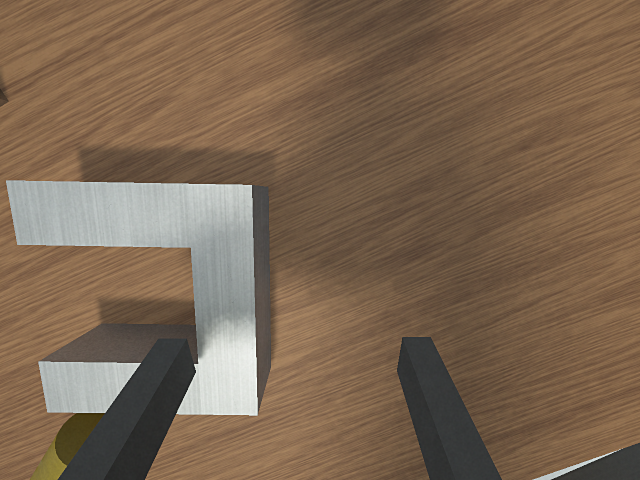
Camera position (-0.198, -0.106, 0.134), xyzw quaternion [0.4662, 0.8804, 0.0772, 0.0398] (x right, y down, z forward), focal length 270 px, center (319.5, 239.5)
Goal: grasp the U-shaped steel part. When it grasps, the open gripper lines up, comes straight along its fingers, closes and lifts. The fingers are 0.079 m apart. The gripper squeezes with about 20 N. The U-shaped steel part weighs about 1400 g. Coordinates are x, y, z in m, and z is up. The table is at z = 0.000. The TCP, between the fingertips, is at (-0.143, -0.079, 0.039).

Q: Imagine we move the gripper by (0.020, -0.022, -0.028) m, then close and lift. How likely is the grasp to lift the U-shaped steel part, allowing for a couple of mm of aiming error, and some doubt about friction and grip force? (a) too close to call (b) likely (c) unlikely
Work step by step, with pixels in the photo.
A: Open fingertips: (160, 327) and (321, 326)
Their height above the table: 0.011 m
Way in: a finger hits the U-shaped steel part at (112, 383).
Answer: c
